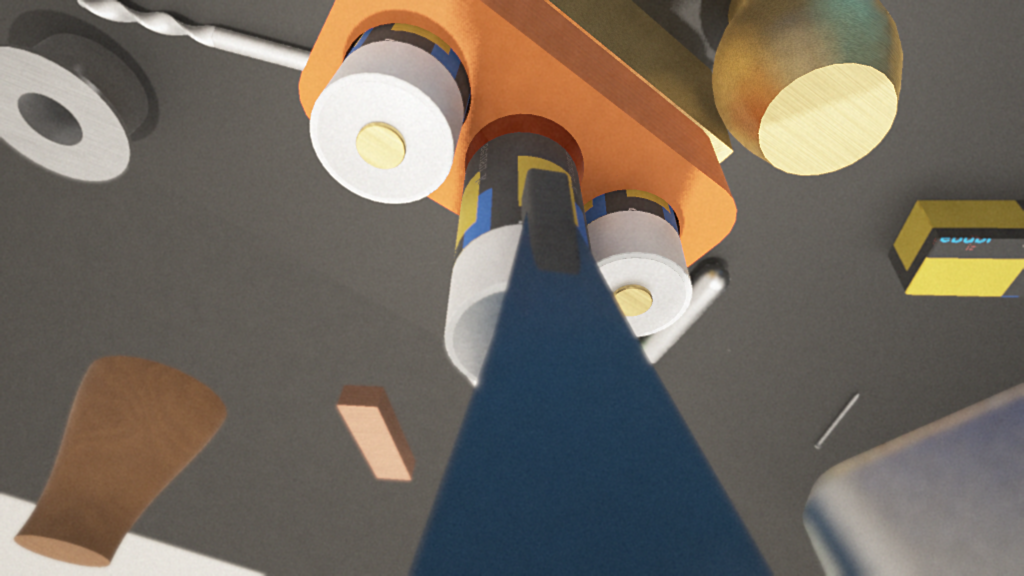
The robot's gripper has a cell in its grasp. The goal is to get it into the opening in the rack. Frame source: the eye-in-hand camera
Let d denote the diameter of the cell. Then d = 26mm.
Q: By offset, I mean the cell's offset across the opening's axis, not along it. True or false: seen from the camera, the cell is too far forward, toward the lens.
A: False
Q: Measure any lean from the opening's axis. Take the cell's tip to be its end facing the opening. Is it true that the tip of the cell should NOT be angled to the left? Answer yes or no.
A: yes
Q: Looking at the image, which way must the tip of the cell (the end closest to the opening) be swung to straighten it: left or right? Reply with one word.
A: right
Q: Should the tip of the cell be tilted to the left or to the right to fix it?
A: The tip should be tilted to the right.
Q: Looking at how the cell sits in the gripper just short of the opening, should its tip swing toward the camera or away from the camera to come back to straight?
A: Its tip should swing 3° toward the camera.
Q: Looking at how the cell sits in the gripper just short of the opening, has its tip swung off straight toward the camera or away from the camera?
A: Its tip has swung 3° away from the camera.
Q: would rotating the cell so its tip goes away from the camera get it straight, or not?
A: no
